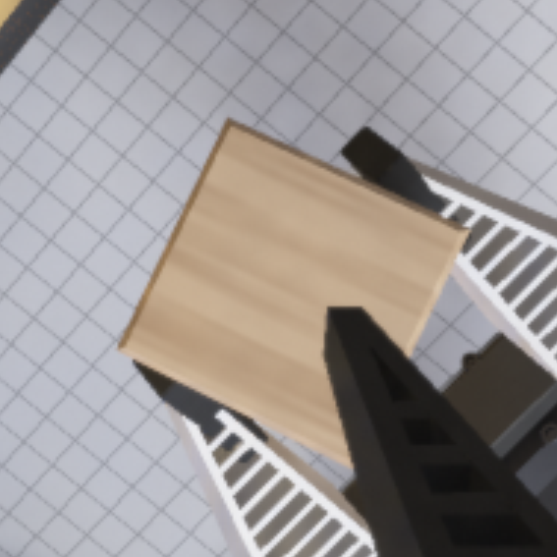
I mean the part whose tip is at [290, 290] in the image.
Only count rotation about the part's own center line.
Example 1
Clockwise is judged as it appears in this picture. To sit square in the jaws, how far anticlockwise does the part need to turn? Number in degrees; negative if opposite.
-19.1

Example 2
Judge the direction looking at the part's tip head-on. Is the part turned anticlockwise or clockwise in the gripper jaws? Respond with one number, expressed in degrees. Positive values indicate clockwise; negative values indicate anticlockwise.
-19.1

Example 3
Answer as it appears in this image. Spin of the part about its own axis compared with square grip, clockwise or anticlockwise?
Anticlockwise

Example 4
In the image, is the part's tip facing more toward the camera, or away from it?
Toward

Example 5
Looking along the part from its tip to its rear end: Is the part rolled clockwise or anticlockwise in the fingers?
Anticlockwise
